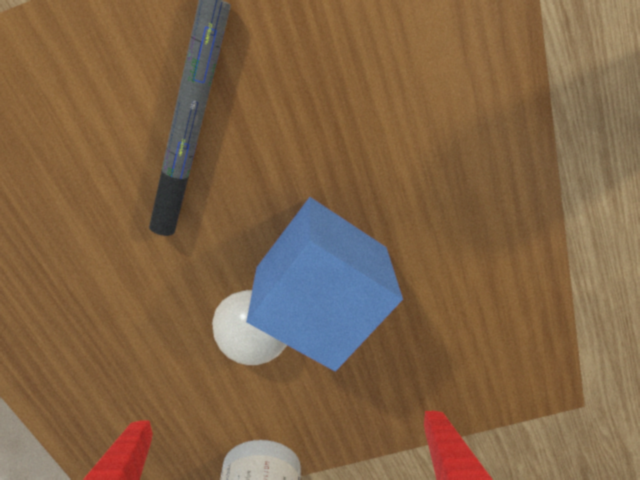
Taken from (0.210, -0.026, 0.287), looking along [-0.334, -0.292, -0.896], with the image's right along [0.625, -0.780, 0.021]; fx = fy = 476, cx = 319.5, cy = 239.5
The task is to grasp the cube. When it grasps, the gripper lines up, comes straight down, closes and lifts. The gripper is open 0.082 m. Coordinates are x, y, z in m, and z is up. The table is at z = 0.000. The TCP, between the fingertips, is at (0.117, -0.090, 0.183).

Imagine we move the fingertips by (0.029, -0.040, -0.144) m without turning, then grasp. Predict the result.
A finger hits the cube on the way in.

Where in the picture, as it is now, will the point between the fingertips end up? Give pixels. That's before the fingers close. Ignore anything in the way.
(383, 227)

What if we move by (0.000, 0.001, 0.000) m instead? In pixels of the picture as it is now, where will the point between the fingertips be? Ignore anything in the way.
(284, 421)

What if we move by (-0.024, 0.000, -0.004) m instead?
(243, 456)
